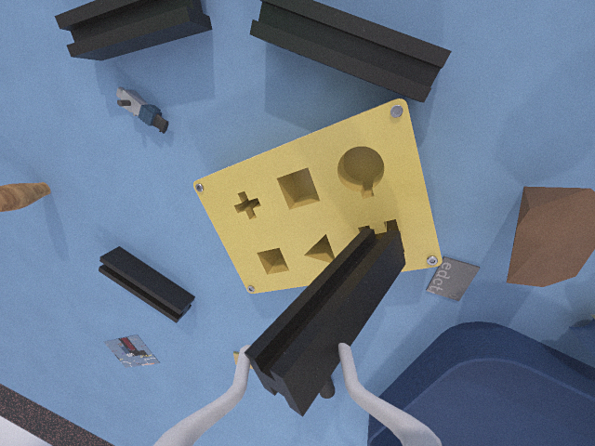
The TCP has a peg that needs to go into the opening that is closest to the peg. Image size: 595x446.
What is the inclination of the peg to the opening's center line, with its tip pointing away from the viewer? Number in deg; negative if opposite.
-9

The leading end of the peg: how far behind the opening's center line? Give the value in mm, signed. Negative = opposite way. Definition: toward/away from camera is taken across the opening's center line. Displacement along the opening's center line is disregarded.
0.5

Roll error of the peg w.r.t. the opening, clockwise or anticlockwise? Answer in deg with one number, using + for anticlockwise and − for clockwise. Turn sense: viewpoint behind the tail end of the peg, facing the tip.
-5

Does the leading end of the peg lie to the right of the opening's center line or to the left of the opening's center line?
Right

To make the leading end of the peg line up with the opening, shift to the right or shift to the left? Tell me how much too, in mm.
2.0 mm left

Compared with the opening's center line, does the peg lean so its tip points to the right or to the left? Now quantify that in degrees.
23° right

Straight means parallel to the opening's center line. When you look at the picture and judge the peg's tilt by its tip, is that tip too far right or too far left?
The tip is too far right.

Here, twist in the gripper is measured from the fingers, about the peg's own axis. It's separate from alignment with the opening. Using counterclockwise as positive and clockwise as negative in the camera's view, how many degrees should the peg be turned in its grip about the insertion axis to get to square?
-23°

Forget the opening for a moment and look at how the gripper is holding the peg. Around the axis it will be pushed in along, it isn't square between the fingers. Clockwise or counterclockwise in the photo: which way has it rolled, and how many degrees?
counterclockwise, 23 degrees
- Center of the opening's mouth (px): [381, 239]
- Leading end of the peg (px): [384, 245]
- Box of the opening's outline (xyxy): [359, 219, 404, 257]
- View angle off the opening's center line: 27°
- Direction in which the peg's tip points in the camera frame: [0.63, -0.51, 0.59]
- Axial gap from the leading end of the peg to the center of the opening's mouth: 6.7 mm
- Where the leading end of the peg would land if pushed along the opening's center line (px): [384, 240]
